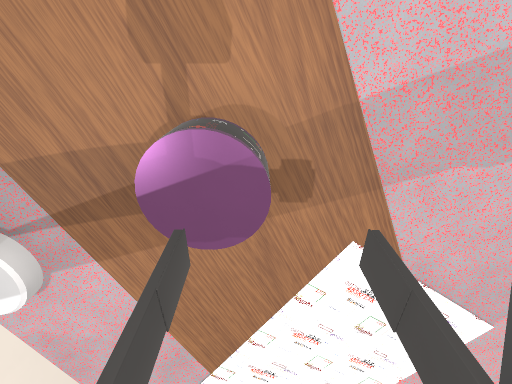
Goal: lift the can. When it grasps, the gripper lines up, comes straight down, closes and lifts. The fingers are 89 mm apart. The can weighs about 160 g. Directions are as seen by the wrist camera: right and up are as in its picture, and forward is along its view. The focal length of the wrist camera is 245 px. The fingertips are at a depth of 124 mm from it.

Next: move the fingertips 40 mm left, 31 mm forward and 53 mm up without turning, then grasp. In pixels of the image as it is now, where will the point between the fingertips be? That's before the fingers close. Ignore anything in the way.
[207, 152]

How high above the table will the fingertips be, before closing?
21 mm

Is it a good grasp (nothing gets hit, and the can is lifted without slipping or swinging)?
Yes

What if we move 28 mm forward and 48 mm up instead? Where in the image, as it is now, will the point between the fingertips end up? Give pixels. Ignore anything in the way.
[272, 160]

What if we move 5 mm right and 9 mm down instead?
[285, 265]

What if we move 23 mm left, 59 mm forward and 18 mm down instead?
[238, 253]

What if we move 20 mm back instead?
[279, 258]

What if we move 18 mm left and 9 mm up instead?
[240, 229]

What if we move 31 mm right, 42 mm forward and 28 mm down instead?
[315, 274]

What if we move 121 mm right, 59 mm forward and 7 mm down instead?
[430, 238]

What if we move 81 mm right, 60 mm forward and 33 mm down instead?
[377, 274]
